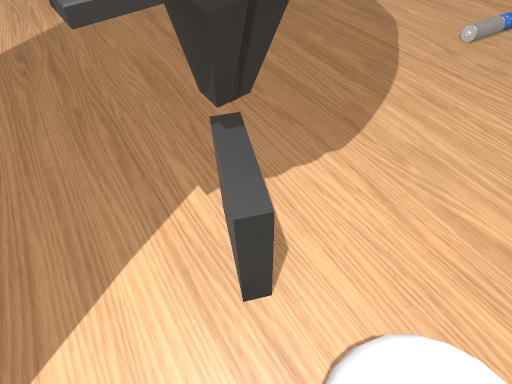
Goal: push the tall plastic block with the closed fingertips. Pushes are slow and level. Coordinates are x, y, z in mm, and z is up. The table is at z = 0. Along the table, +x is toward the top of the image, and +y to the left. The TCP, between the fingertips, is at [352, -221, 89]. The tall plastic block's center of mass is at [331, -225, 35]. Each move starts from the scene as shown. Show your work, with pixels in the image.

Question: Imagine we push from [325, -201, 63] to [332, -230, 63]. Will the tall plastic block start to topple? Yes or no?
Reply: Center of mass: [241, 209]
Path: [181, 179] to [248, 167]
The push is 63 mm up, and the edge of the base is 8 mm past the center of mass.
Tipping takes table friction over about 0.1, and most tables have more.
Answer: Yes

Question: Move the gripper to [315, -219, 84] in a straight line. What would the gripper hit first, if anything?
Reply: Path of the gripper's tip: [225, 92] to [215, 158]
Height above the table: 89 mm to 84 mm
Nothing is in the way.
Answer: Nothing
